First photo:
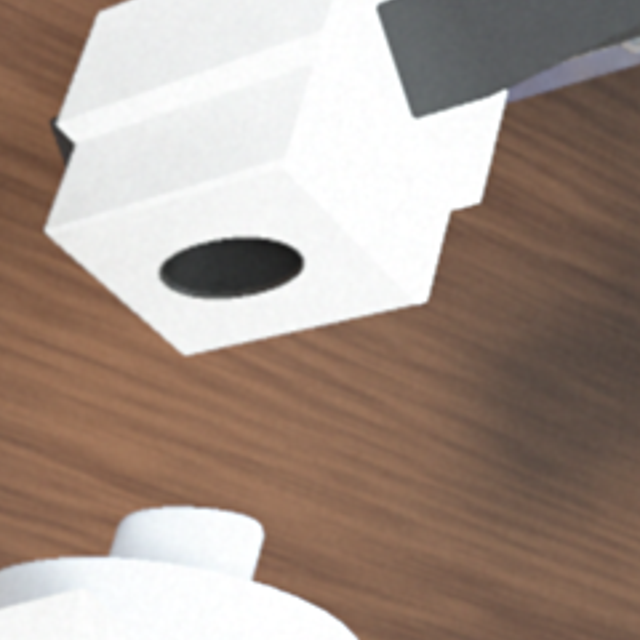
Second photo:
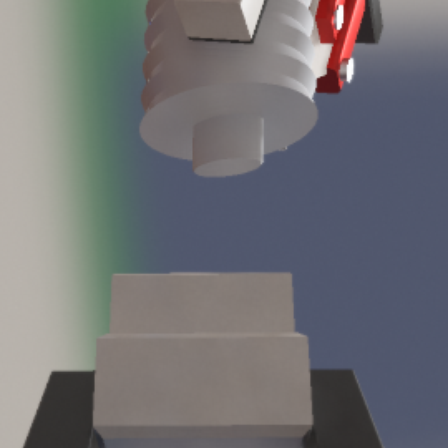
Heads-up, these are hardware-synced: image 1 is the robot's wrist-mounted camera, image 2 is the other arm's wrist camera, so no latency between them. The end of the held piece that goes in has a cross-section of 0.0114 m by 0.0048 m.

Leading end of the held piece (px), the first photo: [191, 524]
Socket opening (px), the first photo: [230, 268]
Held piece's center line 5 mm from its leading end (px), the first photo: [173, 587]
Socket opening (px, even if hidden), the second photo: [201, 301]
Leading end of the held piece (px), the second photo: [227, 167]
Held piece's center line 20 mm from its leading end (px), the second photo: [227, 67]
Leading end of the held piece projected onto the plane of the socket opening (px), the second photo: [230, 301]
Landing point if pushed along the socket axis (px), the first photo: [271, 258]
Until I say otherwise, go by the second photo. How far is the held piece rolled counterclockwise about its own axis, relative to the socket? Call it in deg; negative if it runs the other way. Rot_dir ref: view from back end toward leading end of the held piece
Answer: -15
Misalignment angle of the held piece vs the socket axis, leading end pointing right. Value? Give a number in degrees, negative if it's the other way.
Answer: -1
